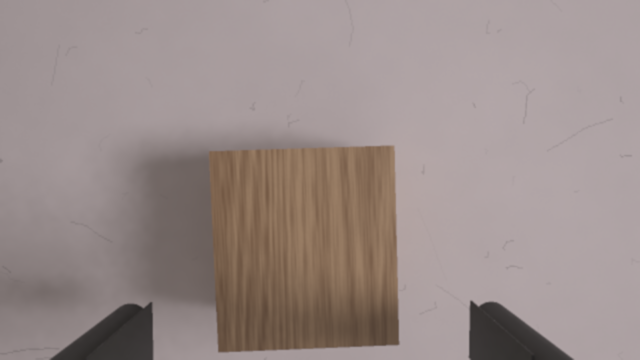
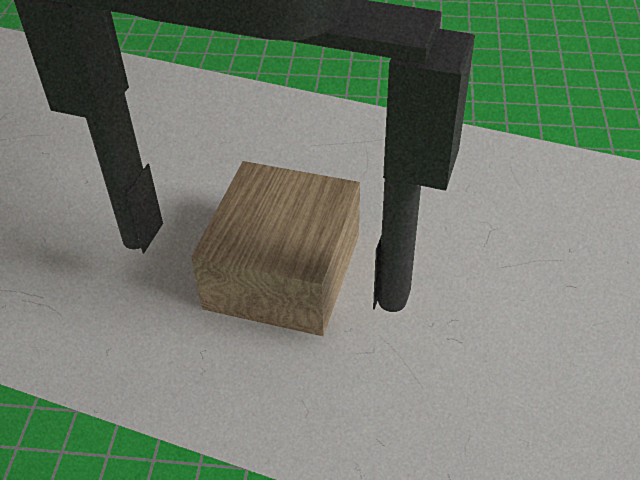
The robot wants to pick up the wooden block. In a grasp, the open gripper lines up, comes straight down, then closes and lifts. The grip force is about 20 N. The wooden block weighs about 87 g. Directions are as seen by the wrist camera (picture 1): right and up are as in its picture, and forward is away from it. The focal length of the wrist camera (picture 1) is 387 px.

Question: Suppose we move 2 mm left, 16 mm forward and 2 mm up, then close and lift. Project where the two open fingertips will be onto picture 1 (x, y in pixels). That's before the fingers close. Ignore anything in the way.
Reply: (167, 308) and (448, 306)

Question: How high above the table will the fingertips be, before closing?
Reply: 20 mm

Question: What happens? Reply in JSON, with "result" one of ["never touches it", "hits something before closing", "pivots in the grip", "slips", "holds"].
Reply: {"result": "holds"}
